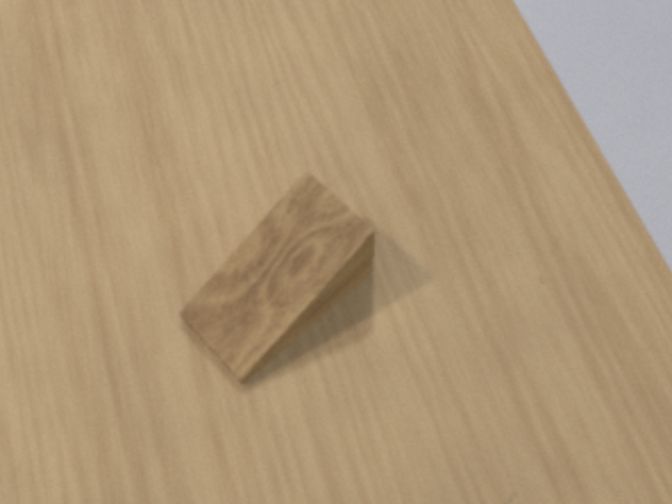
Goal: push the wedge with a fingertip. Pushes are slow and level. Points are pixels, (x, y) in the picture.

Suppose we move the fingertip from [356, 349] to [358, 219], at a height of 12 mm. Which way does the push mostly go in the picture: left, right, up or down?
up

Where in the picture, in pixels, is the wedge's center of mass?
[293, 268]

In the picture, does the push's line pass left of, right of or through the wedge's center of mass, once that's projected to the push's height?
Right of it

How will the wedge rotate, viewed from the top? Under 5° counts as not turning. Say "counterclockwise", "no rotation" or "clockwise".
counterclockwise
